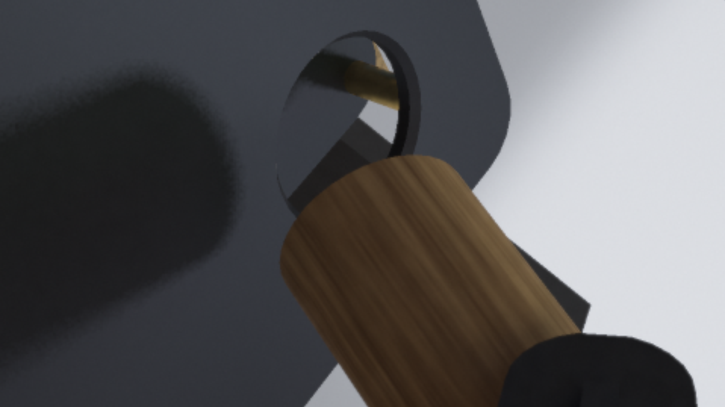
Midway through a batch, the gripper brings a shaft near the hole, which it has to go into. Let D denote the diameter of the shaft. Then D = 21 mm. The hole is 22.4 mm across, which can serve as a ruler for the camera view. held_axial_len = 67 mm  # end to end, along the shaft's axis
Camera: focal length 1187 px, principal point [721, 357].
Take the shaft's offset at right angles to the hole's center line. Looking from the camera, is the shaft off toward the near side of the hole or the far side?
Near side

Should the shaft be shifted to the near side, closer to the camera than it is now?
No

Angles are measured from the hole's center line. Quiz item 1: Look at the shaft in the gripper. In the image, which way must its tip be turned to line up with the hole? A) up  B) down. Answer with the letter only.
B

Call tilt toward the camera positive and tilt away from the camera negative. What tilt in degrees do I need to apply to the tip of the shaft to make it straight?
+5°

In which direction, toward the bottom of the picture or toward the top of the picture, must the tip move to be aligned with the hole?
up
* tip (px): [375, 231]
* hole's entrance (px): [353, 133]
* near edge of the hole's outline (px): [290, 106]
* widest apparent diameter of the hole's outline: 190 px
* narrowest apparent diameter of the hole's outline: 126 px
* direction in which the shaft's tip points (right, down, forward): [-0.60, -0.72, 0.35]
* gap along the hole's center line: 16.3 mm
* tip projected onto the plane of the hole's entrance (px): [259, 184]
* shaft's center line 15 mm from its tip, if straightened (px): [492, 279]
